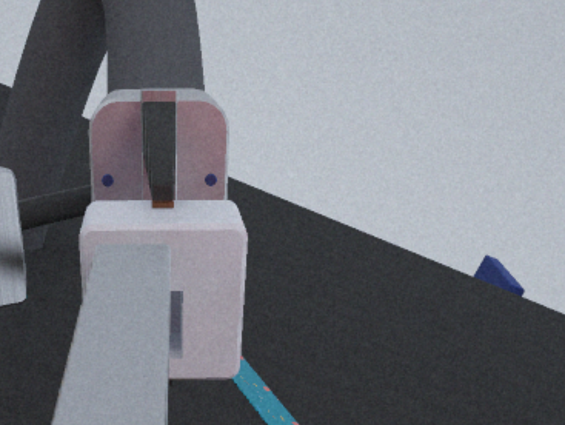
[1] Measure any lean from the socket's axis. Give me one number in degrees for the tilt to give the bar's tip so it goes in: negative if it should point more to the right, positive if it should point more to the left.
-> +2°
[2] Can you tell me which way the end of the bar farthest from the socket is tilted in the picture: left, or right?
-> Left
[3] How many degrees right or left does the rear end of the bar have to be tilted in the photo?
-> 2° right.
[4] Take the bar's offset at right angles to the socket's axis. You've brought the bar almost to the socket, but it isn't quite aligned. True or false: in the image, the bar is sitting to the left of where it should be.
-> True
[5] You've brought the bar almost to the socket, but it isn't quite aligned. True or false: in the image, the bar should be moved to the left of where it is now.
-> False
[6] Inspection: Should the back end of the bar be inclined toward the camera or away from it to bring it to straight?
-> The back end should be inclined 3° toward the camera.
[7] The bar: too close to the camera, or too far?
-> Too close
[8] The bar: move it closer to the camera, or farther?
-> Farther
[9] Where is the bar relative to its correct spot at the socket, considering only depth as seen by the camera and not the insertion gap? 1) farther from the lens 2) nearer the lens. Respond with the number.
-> 2
